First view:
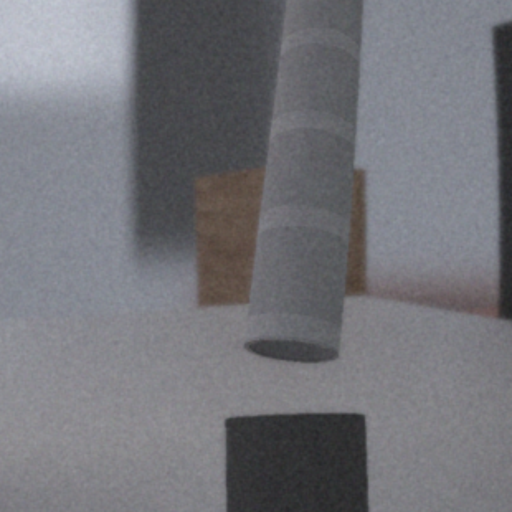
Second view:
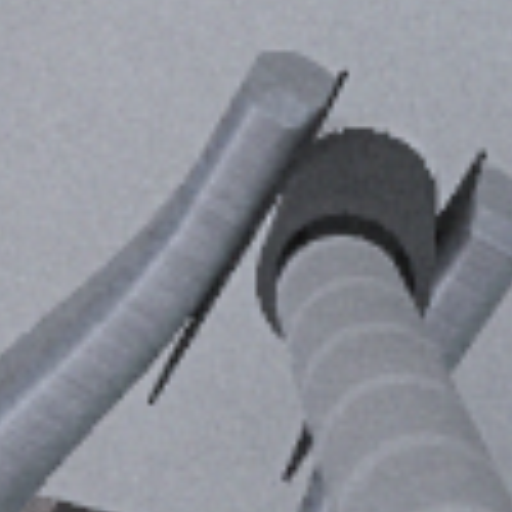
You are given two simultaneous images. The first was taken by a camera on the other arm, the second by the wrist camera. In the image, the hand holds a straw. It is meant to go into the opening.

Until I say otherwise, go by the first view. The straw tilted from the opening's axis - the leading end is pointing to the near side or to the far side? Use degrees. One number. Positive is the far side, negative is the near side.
-5
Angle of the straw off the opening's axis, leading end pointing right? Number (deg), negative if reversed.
-8
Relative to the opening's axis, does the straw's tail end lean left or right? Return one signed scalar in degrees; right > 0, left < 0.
+8
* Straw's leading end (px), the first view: (291, 351)
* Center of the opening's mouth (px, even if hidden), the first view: (295, 417)
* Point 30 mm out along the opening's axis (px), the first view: (287, 161)
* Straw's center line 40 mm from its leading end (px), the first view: (320, 55)
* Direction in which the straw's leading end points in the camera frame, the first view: [-0.12, 0.93, -0.35]
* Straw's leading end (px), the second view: (340, 298)
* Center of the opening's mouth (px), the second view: (344, 281)
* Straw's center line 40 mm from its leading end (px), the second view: (401, 458)
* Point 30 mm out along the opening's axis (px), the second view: (322, 384)
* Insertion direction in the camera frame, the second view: [-0.04, -0.09, 0.99]
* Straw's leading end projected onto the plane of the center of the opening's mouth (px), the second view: (344, 275)
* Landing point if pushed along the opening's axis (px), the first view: (293, 418)
